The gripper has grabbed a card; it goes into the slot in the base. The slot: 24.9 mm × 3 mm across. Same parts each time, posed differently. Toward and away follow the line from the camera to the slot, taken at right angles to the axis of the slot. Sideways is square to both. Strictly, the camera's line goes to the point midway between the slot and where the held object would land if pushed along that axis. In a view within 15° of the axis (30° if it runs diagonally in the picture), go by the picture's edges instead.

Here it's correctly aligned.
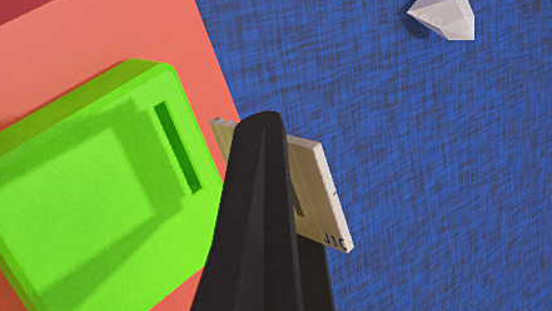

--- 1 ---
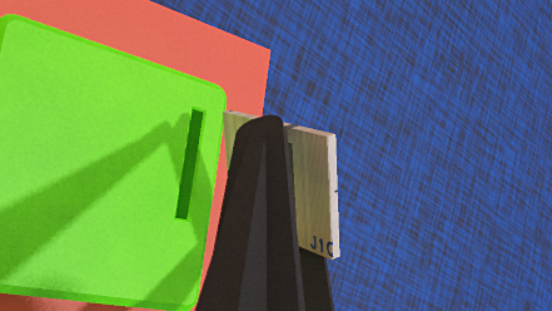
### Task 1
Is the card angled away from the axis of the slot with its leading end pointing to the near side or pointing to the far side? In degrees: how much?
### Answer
1 degree to the near side

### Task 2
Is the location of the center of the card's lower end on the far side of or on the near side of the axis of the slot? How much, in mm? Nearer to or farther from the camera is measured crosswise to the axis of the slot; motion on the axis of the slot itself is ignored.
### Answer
4 mm to the far side

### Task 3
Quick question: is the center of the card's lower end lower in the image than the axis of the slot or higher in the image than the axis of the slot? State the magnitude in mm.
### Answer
2 mm lower

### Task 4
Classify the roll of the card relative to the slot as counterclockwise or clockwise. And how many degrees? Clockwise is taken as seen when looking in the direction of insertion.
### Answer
27 degrees counterclockwise

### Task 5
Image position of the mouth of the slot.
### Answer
(190, 163)

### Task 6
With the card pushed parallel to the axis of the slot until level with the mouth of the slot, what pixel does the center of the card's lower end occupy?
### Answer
(208, 168)

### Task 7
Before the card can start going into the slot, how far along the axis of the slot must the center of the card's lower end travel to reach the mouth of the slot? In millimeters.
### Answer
9 mm

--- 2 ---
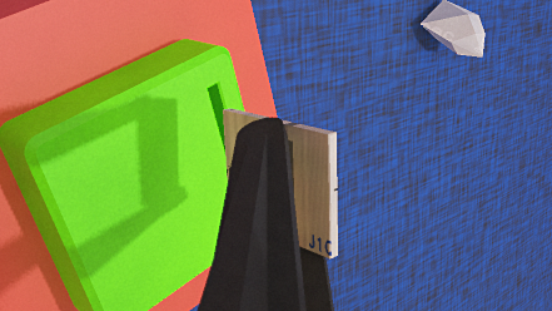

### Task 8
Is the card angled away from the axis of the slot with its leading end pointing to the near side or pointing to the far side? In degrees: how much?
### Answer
3 degrees to the far side

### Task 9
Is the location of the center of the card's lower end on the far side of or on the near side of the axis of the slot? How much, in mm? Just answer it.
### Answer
9 mm to the near side

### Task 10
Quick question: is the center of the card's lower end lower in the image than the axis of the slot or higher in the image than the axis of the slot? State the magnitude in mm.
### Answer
6 mm lower

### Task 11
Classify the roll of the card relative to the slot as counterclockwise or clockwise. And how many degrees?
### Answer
16 degrees clockwise

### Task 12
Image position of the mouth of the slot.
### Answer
(226, 132)

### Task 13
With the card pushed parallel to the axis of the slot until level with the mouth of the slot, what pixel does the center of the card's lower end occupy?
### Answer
(187, 146)

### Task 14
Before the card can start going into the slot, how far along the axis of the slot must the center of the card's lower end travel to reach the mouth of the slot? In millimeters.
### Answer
16 mm

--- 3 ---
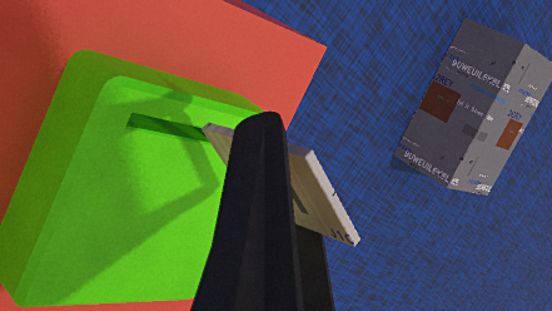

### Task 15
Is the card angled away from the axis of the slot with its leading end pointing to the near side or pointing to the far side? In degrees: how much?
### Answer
13 degrees to the far side

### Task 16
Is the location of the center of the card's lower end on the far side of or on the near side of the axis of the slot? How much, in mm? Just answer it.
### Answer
11 mm to the far side

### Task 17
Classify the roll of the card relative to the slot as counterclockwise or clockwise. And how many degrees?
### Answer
37 degrees clockwise

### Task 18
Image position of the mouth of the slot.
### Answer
(177, 130)

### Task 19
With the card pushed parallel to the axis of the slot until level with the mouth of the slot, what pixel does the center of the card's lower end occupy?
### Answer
(206, 147)

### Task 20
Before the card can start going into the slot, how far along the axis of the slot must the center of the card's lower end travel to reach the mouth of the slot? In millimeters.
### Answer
9 mm

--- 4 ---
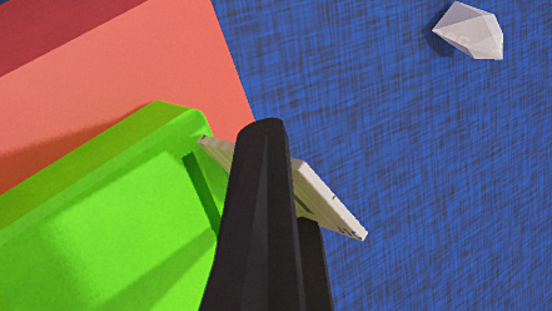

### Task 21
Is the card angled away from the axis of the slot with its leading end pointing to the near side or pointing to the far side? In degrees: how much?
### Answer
1 degree to the far side

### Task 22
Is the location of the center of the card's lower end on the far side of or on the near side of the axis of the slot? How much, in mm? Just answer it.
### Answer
3 mm to the far side

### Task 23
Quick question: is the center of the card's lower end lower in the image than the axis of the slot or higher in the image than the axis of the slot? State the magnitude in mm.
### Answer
8 mm higher

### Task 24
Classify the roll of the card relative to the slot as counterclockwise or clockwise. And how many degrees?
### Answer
21 degrees counterclockwise

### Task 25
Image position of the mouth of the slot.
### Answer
(209, 203)

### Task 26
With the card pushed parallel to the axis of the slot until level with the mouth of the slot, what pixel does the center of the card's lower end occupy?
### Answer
(231, 170)

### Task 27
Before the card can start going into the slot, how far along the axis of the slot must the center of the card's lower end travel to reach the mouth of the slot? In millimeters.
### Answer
0 mm

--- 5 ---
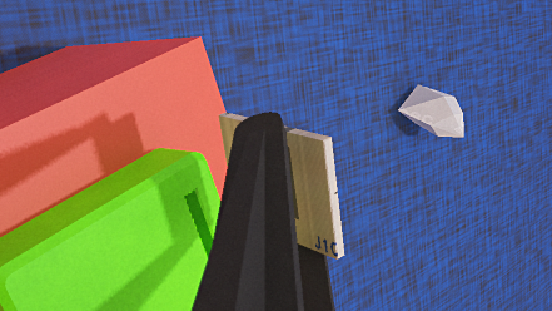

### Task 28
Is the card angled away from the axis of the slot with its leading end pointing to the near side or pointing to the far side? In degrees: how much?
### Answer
1 degree to the far side

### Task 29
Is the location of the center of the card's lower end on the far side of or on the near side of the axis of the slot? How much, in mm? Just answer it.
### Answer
6 mm to the near side

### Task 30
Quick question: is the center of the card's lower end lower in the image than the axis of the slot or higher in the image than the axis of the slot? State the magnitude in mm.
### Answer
17 mm higher

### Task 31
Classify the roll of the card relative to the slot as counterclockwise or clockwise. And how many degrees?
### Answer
7 degrees clockwise

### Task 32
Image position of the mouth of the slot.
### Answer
(208, 240)

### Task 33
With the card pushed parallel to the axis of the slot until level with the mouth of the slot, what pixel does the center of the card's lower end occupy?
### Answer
(202, 162)

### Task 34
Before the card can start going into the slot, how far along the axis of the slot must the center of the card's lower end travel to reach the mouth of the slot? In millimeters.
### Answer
10 mm
